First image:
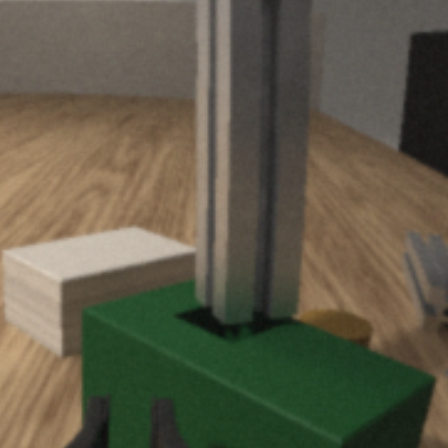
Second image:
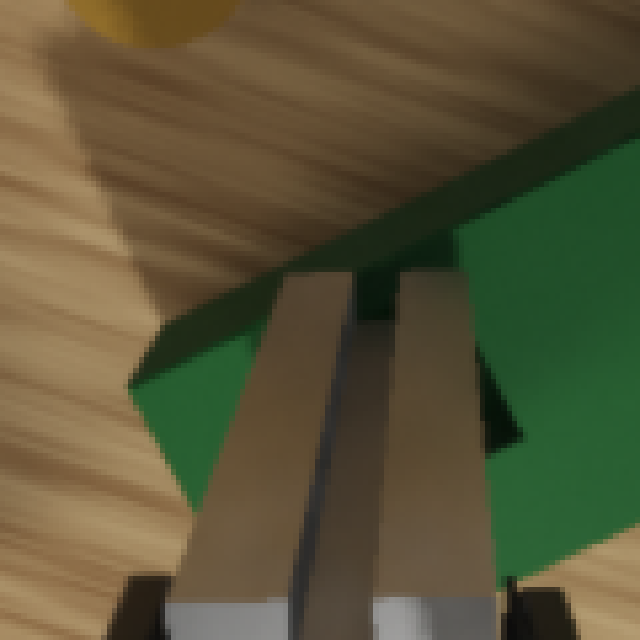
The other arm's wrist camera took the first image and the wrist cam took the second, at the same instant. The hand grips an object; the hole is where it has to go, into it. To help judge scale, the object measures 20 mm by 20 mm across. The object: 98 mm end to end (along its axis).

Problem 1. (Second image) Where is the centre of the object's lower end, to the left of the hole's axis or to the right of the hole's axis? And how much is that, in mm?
left, 2.7 mm

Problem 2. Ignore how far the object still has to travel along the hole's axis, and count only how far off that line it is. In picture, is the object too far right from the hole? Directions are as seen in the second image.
No

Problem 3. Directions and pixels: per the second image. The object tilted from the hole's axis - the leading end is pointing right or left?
right

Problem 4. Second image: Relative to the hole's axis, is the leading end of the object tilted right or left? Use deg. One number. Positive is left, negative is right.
-1.8

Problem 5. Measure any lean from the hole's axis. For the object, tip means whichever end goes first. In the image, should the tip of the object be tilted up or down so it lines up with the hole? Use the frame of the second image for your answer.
down

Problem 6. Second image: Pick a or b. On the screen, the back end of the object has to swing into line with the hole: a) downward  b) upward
b

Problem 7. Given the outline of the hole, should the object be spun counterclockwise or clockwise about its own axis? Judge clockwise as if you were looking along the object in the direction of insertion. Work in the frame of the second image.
counterclockwise

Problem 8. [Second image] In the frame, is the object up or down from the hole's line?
It's up from the line in the frame.

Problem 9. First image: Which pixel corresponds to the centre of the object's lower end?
[245, 306]

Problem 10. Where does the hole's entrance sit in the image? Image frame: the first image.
[229, 319]

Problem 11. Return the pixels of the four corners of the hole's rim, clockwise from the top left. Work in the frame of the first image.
[171, 315], [227, 298], [286, 323], [232, 343]

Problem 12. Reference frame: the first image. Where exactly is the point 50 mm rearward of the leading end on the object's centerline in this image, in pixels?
[251, 108]

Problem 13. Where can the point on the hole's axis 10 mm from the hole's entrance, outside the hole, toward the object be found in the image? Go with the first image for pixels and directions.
[233, 281]

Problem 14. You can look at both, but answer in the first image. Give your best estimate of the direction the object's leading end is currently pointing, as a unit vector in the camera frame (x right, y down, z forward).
[0.01, 0.93, 0.37]

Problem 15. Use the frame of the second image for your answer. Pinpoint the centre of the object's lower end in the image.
[379, 359]

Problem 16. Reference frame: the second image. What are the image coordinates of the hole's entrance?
[403, 399]

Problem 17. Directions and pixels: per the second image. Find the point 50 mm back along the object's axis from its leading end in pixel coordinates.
[364, 502]

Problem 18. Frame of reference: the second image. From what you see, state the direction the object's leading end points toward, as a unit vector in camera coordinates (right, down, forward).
[0.02, -0.24, 0.97]

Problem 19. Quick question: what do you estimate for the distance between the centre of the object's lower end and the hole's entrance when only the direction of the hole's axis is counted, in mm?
2.2 mm

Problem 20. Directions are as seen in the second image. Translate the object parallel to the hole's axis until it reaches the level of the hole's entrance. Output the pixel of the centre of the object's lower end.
[379, 355]

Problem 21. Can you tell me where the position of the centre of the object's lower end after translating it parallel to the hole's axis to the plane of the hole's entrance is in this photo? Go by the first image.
[244, 314]

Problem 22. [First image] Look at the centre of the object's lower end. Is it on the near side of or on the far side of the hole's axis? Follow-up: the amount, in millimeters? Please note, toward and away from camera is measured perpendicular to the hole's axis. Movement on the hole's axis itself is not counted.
far side, 4.6 mm

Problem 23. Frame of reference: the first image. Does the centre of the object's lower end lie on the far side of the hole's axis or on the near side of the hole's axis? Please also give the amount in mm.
far side, 4.6 mm
